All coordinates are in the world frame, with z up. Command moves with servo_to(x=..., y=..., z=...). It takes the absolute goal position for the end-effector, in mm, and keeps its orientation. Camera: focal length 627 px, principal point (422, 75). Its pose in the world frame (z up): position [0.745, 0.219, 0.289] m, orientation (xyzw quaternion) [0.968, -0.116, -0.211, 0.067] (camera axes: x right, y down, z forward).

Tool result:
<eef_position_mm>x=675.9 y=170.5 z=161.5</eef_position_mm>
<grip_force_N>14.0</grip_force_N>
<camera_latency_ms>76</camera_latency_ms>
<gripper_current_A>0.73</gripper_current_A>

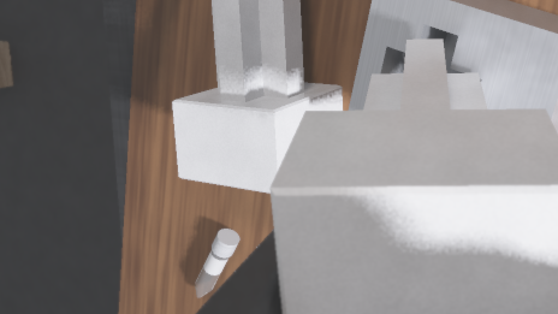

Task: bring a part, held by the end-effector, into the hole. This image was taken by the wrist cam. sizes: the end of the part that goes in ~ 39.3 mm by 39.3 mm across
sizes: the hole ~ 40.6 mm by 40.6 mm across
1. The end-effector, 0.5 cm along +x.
servo_to(x=680.9, y=170.5, z=161.5)
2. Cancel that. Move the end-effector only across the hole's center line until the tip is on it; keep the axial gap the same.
servo_to(x=674.2, y=173.1, z=161.5)
